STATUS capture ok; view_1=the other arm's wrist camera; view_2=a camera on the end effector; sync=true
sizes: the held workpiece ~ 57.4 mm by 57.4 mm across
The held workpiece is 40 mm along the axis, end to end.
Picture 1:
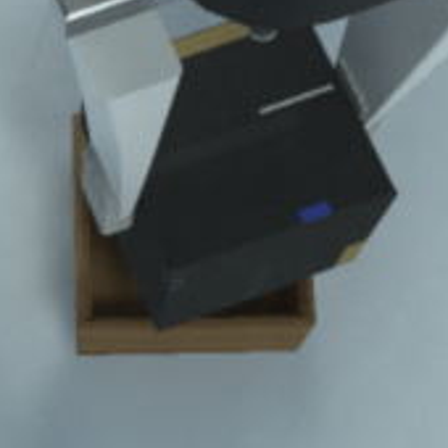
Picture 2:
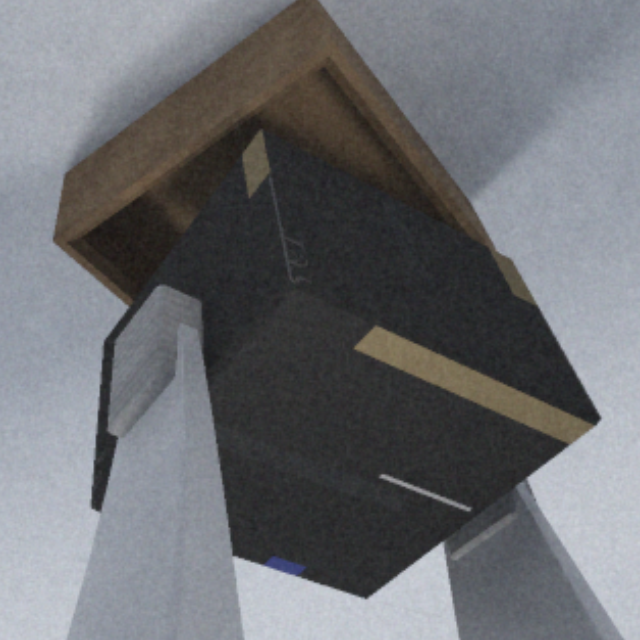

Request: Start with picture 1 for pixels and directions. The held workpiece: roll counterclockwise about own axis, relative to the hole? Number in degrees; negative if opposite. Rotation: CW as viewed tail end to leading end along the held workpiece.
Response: 20

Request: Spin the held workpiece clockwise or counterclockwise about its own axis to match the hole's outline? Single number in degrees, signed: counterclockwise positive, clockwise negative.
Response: -20
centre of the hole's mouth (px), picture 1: [191, 215]
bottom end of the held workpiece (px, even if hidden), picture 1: [213, 207]
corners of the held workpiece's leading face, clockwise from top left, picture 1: [84, 155], [265, 91], [347, 260], [159, 329]
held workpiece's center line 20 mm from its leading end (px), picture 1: [225, 171]
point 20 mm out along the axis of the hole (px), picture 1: [200, 181]
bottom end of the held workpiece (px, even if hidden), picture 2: [300, 298]
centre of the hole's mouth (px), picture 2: [285, 256]
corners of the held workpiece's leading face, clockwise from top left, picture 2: [262, 132], [502, 257], [328, 424], [110, 336]
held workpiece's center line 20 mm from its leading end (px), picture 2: [316, 374]
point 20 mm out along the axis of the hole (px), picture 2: [299, 326]
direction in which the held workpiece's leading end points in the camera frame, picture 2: [-0.02, -0.57, 0.82]
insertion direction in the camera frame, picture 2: [-0.02, -0.57, 0.82]
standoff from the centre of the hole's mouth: 7 mm
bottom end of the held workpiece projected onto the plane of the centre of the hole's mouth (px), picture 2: [295, 274]
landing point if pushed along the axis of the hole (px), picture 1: [210, 219]

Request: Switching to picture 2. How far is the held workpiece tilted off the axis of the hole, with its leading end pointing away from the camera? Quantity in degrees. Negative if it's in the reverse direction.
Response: 0
